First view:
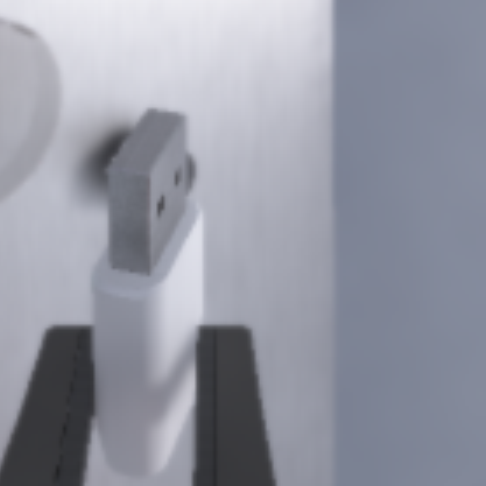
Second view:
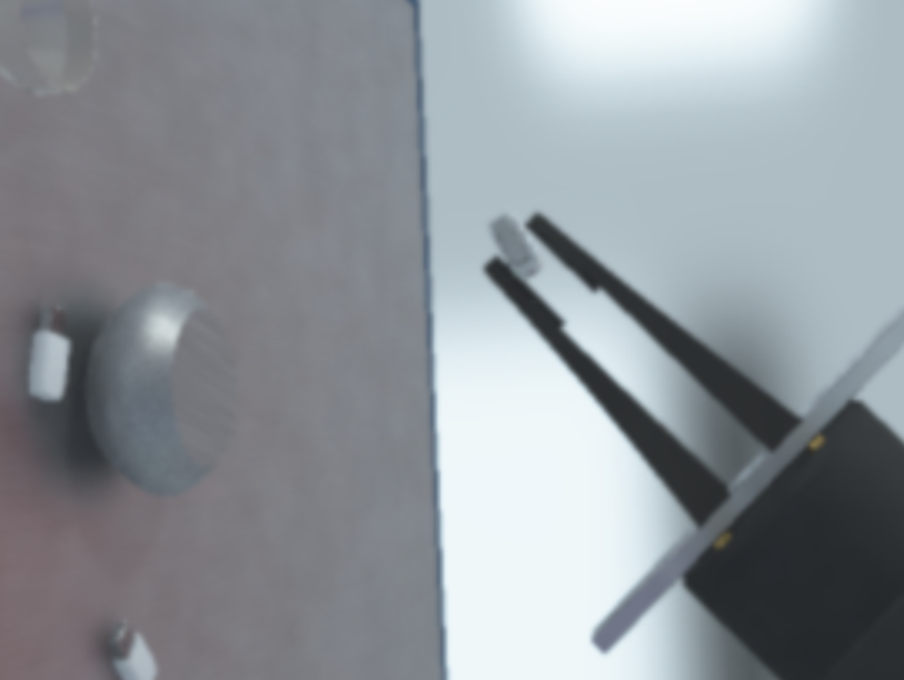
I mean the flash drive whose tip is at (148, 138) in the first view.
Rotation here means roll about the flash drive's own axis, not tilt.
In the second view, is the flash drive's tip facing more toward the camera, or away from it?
Toward

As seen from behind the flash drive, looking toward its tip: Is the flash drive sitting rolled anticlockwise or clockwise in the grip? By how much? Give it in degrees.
Anticlockwise, 16.2°
